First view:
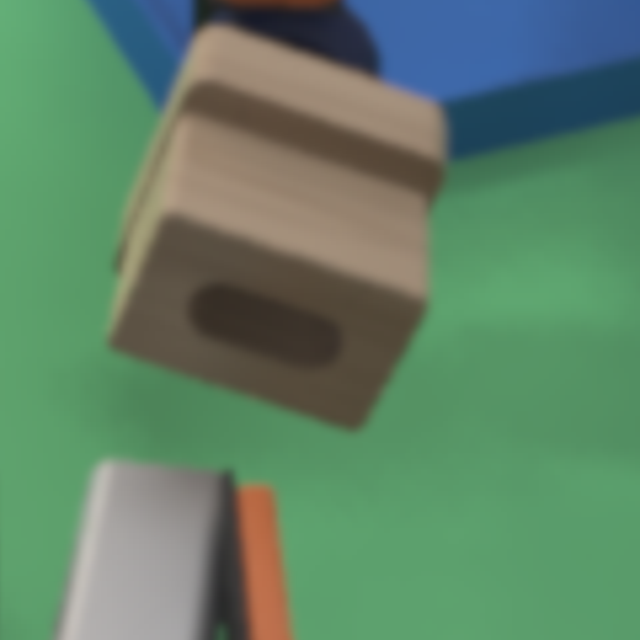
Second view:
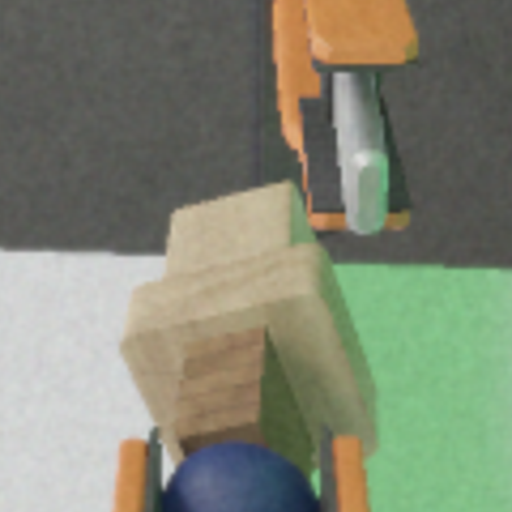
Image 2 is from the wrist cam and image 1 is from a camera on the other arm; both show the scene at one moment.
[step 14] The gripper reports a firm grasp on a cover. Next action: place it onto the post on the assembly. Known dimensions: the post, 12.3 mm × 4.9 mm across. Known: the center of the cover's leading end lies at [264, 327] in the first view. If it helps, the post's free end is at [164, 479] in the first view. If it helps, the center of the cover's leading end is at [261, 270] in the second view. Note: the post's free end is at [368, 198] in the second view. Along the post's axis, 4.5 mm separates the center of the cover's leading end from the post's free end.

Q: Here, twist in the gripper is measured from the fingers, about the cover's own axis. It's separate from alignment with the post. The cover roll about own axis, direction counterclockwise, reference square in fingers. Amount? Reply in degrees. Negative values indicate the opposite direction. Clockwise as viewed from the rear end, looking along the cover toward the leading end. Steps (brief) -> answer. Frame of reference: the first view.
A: Across its leading end, its midline runs from [132, 281] to [396, 372]
Square in the fingers, that would run from [125, 316] to [407, 337]
So it's rolled about 18° counterclockwise
Final answer: 18

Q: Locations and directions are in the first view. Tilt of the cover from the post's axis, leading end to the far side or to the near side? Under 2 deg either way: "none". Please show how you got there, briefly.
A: Leading end at [264, 327]
30 mm back along its center line: [283, 134]
If it were straight, that would be at [286, 151]
The difference has a component of 16.7 px to the near side
At about 9.27 px/mm, that's 16.7 / 9.27 = 1.8 mm
Its rear end leans asin(1.8 / 30) = 3° that way, so its leading end points to the far side
Final answer: Far side

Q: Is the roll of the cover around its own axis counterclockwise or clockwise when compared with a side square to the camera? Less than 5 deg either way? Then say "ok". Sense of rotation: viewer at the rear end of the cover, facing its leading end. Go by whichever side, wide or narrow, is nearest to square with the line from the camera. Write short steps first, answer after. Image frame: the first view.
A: Across its leading end, its midline runs from [132, 281] to [396, 372]
Square to the camera, that would run from [125, 312] to [406, 341]
So it's rolled about 16° counterclockwise
Final answer: Counterclockwise

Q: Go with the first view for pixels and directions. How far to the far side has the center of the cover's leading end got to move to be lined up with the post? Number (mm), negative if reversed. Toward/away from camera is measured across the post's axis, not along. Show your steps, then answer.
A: The first view: leading end at [264, 327], post at [164, 479]
The second view: leading end at [261, 270], post at [368, 198]
Let g be the gap along the axis, d the offset away from the first view's camera, and s the offset to the right in the first view
s ≈ 6.3 mm
In the first view it looks 13.5 mm out along the axis: 0.63 g - 0.77 d + 0.02 s = 13.5
In the second view it looks -14.1 mm across the axis (right is positive): 1.0 d - 0.07 s = -14.1
Solving: g = 4.5 mm, d = -13.7 mm
Final answer: 13.7

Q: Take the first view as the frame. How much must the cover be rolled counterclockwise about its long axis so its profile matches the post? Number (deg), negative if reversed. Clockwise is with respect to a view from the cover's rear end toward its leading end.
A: -18

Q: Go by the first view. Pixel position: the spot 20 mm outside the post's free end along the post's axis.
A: [189, 343]

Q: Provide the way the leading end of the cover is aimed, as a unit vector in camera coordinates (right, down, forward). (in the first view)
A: [-0.13, 0.56, -0.82]

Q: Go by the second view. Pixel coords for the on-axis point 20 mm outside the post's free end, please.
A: [381, 296]

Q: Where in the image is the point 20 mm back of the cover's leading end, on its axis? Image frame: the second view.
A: [253, 372]

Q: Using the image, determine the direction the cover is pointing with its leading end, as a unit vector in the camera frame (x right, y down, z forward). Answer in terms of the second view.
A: [0.05, -0.56, 0.82]

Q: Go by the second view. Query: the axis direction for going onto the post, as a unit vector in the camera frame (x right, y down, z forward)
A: [-0.01, -0.57, 0.82]

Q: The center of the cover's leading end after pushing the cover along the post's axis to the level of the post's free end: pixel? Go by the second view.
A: [261, 249]

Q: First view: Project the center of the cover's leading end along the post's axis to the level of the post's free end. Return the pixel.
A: [261, 358]
